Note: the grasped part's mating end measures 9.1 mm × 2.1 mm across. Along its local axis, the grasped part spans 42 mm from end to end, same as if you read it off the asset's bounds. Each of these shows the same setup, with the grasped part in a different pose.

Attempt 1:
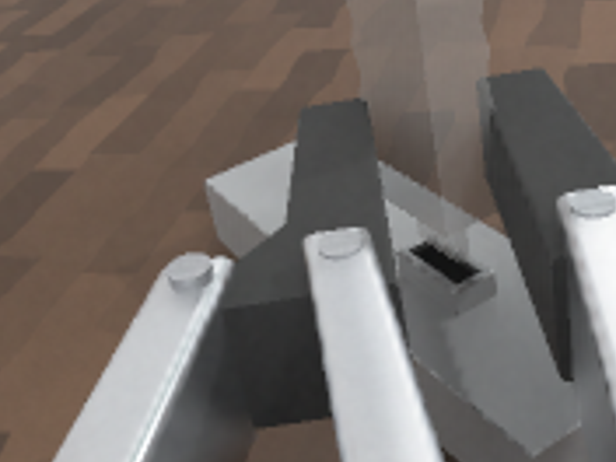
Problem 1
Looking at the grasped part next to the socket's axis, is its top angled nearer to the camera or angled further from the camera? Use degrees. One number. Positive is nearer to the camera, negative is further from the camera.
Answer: 0
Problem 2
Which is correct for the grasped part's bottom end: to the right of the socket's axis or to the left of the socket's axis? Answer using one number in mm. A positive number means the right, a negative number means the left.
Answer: 0
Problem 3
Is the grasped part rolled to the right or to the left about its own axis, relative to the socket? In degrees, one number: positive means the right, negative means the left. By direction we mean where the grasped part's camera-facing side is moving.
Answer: 0

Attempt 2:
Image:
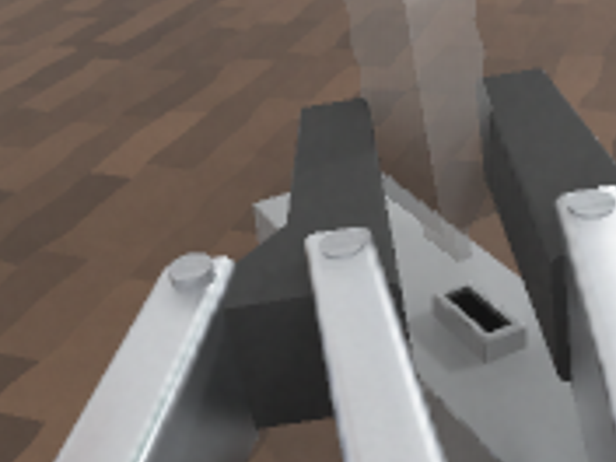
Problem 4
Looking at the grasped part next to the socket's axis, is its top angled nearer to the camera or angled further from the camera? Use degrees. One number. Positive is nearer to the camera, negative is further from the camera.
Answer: 2
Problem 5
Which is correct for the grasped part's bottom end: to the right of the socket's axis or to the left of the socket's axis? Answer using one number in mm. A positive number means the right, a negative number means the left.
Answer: -4
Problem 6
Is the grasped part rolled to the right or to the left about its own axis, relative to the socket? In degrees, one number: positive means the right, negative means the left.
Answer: 1

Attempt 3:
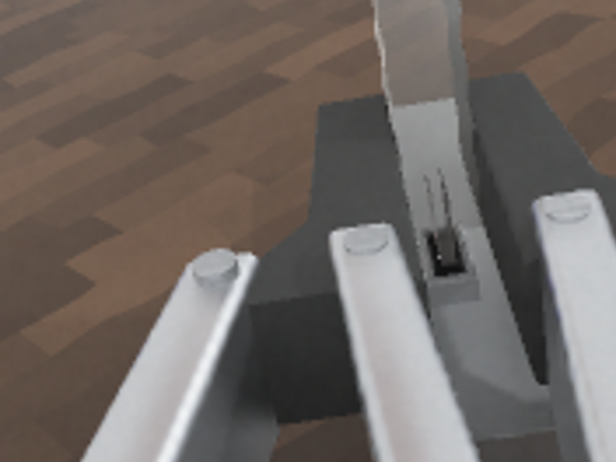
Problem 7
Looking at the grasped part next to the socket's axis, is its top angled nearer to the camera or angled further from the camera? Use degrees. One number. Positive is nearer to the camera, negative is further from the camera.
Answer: 0
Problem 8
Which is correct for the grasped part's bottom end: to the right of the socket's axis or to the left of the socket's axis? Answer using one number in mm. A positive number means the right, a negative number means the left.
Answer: 0
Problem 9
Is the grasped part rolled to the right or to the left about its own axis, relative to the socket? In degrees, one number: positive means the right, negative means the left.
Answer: 0

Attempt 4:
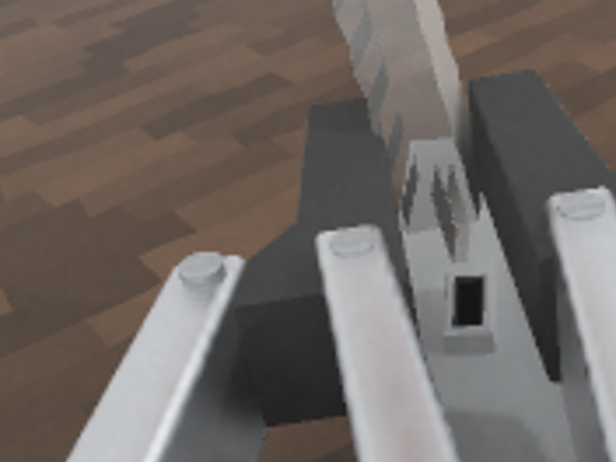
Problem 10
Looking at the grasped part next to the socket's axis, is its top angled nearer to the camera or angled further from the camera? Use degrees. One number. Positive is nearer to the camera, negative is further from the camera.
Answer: -6
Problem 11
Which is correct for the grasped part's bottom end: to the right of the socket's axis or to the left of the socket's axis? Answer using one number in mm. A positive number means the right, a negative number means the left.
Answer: 0
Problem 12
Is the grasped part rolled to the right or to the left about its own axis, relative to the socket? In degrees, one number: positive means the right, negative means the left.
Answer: -1

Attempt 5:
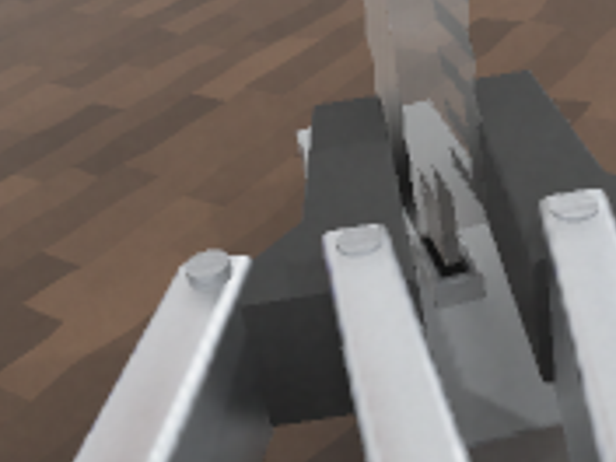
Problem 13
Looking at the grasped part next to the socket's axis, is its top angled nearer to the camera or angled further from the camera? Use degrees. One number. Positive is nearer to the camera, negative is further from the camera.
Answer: 0
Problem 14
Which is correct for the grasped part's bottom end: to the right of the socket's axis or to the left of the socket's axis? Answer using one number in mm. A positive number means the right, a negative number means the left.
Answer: 0
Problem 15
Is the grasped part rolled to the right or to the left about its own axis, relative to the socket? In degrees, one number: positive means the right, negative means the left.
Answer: 0

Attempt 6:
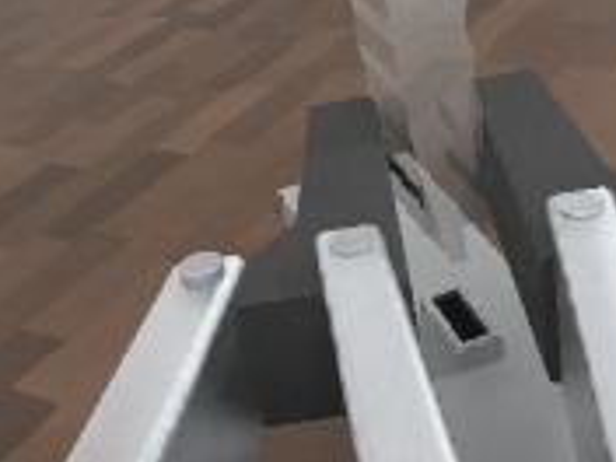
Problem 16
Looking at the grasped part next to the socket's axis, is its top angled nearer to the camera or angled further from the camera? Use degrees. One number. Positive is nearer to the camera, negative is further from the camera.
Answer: -1
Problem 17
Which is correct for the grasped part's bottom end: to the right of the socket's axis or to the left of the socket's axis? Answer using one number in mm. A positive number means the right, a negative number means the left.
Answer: 0
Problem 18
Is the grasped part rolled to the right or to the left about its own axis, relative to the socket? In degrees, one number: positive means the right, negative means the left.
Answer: 0

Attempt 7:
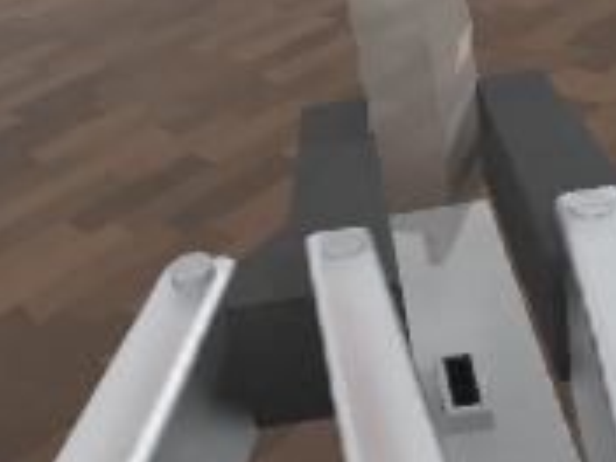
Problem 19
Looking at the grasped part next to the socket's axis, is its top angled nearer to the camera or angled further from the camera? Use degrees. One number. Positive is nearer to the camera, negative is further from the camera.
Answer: 0
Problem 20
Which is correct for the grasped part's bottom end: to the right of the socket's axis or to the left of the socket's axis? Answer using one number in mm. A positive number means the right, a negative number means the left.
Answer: 0
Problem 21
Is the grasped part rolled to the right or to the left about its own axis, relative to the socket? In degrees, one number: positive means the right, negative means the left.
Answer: -25

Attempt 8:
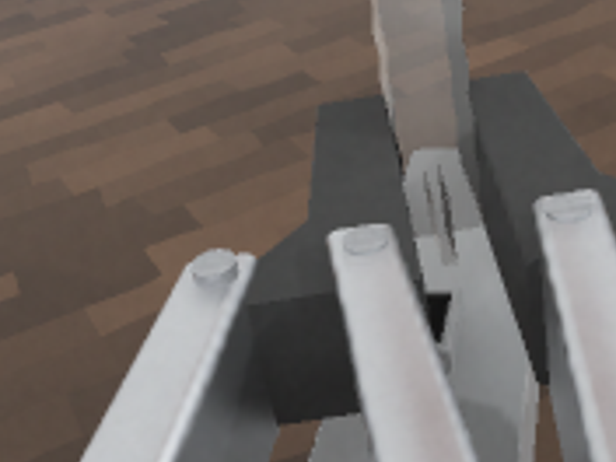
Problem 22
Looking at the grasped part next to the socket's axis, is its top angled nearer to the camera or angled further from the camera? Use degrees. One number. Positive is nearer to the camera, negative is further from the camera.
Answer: 0
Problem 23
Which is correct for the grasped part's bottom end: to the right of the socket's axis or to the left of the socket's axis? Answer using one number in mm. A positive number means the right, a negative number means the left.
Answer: 3
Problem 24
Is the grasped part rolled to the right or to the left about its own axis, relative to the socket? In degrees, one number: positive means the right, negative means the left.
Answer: 18
